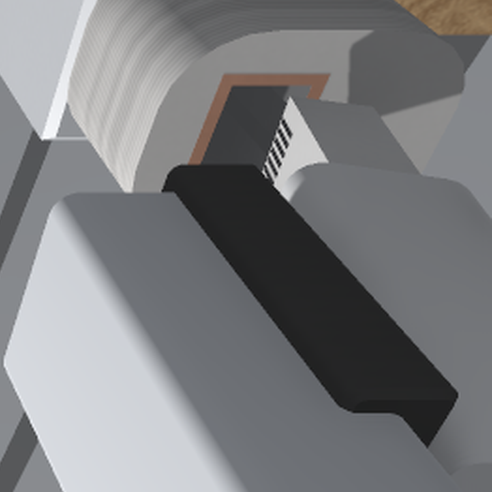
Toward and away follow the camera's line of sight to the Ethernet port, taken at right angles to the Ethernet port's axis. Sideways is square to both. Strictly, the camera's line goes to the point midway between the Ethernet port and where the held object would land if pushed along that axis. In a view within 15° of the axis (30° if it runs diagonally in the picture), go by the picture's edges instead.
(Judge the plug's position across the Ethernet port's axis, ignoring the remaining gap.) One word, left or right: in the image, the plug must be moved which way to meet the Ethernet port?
left
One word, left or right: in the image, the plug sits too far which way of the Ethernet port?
right
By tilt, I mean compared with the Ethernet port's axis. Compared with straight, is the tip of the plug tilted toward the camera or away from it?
The tip is tilted 17° away from the camera.
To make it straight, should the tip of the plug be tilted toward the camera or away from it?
The tip should be tilted 17° toward the camera.
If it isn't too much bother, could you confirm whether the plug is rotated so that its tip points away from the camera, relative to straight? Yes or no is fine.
Yes
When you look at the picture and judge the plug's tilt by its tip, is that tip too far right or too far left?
The tip is too far right.
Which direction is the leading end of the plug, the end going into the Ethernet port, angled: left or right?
right
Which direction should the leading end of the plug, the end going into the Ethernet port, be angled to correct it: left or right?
left
